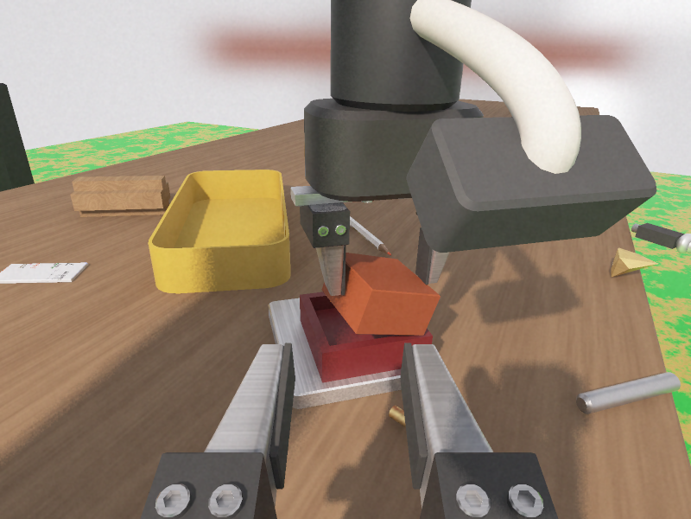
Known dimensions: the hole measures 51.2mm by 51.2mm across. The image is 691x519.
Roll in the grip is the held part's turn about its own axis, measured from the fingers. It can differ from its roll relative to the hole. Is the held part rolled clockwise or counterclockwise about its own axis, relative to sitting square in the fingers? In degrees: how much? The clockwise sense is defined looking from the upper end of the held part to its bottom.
10 degrees counterclockwise
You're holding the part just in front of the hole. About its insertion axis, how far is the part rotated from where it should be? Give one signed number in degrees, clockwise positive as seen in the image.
-10°
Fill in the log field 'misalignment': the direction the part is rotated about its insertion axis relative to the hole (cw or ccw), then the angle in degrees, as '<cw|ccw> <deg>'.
ccw 10
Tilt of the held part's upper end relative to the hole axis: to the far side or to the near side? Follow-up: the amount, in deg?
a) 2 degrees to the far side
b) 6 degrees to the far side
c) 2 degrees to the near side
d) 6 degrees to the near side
b
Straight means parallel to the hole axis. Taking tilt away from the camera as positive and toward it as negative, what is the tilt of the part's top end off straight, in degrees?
+6°
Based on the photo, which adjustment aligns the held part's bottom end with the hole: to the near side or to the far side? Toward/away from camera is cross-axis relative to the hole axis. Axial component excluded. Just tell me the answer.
far side
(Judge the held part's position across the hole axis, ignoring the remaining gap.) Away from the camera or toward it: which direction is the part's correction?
Away from the camera.
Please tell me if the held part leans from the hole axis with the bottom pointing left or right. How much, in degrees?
17 degrees left
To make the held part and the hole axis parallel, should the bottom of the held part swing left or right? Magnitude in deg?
17 degrees right
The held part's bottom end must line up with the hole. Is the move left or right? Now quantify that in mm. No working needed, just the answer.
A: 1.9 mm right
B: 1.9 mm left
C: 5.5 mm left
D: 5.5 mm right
C
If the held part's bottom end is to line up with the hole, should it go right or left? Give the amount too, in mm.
5.5 mm left
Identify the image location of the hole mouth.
x=361, y=313
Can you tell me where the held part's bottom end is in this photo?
x=371, y=312
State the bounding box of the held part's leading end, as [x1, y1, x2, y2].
[322, 291, 421, 335]
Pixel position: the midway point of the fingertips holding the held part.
x=381, y=284
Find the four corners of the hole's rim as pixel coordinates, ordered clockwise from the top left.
x=309, y=297, x=386, y=288, x=420, y=331, x=329, y=345
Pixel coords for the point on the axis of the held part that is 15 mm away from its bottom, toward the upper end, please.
x=380, y=289
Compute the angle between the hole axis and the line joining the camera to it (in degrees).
58
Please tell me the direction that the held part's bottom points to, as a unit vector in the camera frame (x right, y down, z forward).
[-0.31, 0.89, 0.33]
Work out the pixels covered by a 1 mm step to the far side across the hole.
0.9
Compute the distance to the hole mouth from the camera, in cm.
26.5 cm
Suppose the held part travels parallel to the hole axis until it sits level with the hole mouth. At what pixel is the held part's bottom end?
x=370, y=326
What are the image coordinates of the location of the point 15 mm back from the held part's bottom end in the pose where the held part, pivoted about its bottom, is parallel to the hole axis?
x=372, y=288
